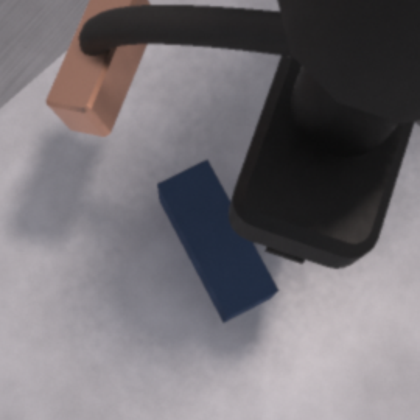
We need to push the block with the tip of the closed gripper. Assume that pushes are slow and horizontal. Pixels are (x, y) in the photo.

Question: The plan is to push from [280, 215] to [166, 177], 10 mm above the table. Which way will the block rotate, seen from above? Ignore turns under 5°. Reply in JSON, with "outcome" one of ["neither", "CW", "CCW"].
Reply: {"outcome": "CCW"}
